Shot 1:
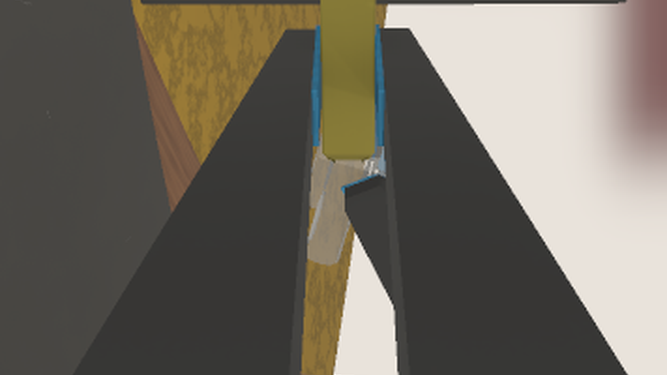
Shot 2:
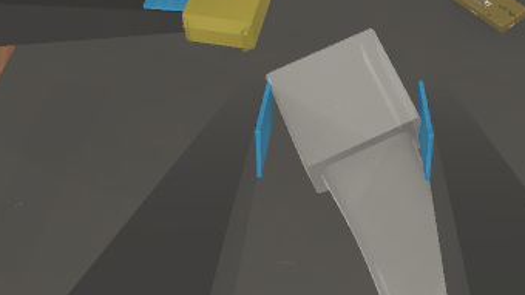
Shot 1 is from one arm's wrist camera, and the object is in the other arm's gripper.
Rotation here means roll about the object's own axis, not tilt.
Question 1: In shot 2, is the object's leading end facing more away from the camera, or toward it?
Away
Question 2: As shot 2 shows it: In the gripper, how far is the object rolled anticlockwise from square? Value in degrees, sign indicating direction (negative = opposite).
9
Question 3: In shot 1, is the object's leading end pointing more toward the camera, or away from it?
Toward
